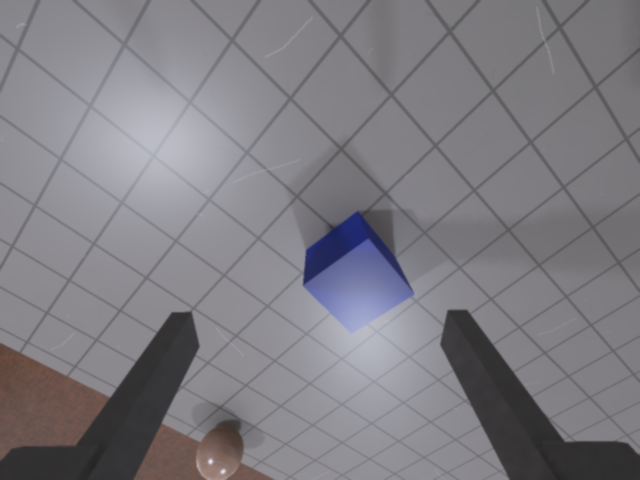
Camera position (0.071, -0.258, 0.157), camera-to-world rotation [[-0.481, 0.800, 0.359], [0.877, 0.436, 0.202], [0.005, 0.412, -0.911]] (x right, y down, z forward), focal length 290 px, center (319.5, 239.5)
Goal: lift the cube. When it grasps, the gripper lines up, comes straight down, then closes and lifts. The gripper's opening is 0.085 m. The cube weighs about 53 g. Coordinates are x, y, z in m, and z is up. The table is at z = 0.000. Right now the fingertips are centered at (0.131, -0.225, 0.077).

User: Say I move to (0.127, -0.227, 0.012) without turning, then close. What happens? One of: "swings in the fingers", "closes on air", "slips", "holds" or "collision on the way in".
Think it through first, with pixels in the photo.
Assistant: Open fingertips: (241, 238) and (398, 236)
Their height above the table: 0.012 m
Way in: clear.
The fingers overlap it by 0.027 m from their tips.
They meet a corner or a slope.
That's too steep for friction to hold.
Answer: slips
